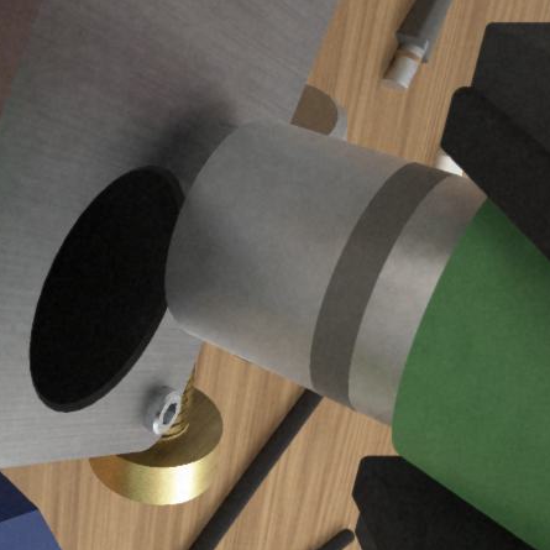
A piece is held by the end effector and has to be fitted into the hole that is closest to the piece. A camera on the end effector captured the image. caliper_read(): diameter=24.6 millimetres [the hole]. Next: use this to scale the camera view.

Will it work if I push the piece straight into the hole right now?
Not yet. Move the piece 0.010 m down in the image and 0.011 m towards the camera. Then push it straight in.
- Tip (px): [225, 225]
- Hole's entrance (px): [113, 291]
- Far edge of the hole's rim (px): [164, 308]
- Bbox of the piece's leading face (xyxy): [164, 121, 281, 324]
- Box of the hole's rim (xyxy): [33, 171, 184, 406]
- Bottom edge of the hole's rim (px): [64, 406]
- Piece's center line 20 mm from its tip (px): [418, 299]
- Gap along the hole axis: 0.003 m
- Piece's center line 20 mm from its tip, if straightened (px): [418, 299]
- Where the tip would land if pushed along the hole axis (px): [200, 215]
